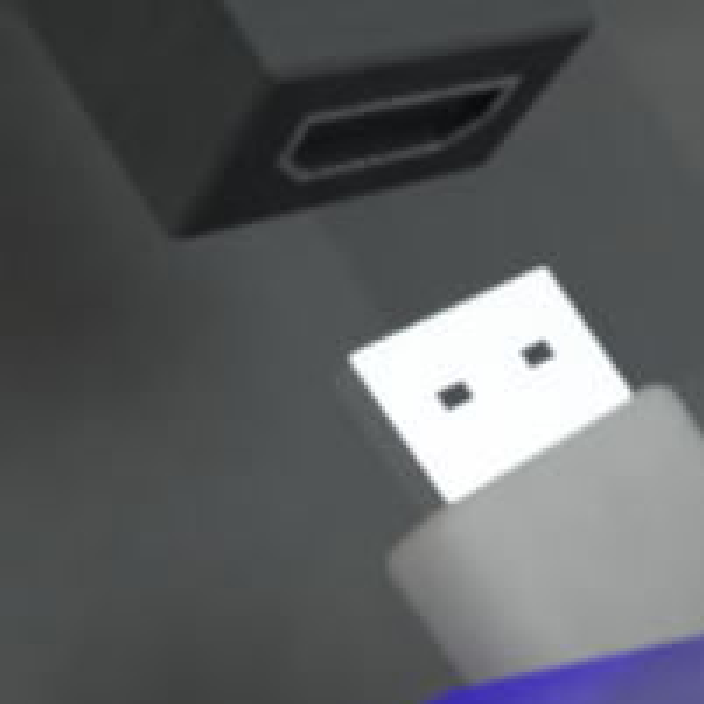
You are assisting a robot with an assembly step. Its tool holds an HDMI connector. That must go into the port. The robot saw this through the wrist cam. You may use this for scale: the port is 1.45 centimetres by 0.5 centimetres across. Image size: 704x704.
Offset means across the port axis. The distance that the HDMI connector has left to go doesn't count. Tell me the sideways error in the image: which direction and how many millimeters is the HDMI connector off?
Left, 4.1 mm

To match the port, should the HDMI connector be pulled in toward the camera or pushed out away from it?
Pushed out

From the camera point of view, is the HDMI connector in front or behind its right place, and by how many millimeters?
In front, 1.5 mm

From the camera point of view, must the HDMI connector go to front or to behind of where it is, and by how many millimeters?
To behind, 1.5 mm

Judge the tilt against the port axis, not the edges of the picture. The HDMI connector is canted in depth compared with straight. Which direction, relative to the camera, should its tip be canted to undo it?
Away from the camera

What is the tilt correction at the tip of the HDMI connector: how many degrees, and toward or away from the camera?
3° away from the camera
